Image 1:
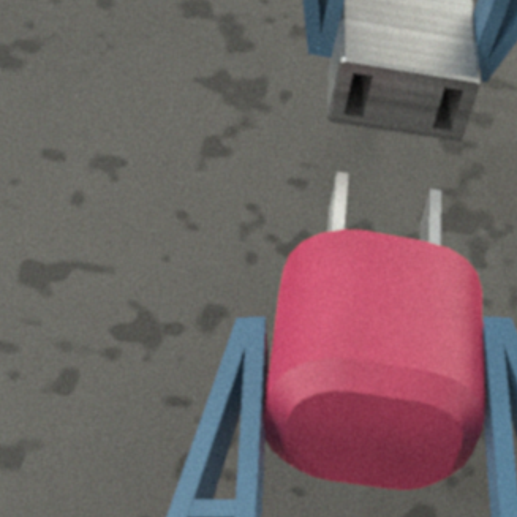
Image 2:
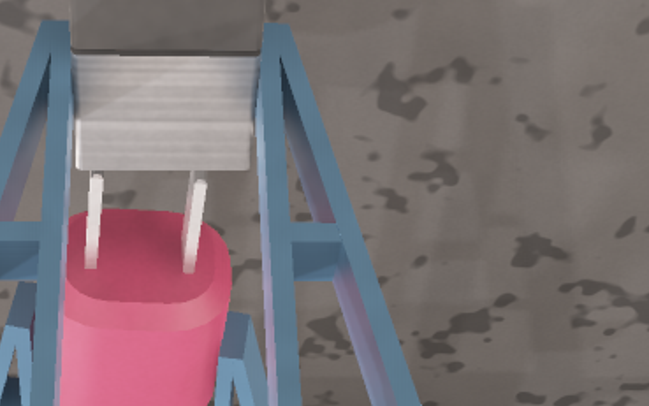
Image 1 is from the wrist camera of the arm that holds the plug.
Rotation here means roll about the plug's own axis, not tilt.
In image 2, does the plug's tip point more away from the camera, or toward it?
toward
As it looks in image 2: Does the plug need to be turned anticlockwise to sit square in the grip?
no
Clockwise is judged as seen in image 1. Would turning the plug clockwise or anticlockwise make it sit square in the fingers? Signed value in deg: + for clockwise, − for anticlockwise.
-10.3
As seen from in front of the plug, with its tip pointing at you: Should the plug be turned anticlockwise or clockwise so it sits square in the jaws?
clockwise
